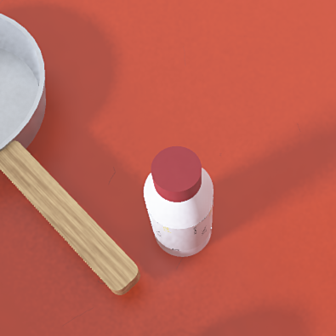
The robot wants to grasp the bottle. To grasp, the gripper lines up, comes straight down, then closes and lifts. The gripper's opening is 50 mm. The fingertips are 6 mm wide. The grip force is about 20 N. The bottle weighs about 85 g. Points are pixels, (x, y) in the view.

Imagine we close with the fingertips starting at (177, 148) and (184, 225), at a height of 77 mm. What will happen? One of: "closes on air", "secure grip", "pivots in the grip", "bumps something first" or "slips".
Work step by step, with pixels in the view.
Way in: clear.
The fingers overlap it by 24 mm from their tips.
Width at the pads: 34 mm
Once gripped, the pads press on it about 30° from head-on.
Weight: about 85 g
Center of mass: (180, 206), 2 mm horizontally from the middle of where it's gripped
The pads can hold that.
Answer: secure grip
